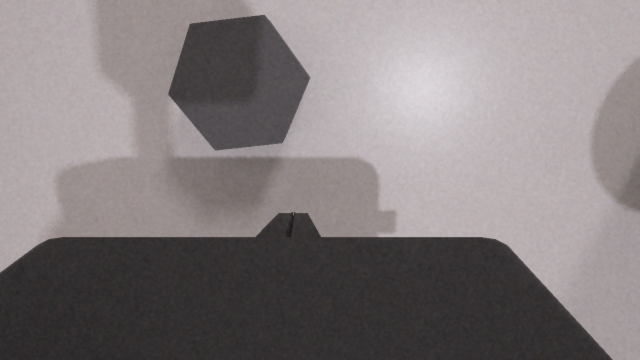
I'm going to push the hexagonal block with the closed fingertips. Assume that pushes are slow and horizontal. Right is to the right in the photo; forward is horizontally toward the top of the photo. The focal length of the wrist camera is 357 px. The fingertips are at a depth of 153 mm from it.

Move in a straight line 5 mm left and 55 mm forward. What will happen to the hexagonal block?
It slides, and turns counterclockwise by about 20° (seen from above).

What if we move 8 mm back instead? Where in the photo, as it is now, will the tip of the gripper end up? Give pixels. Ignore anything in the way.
(293, 235)
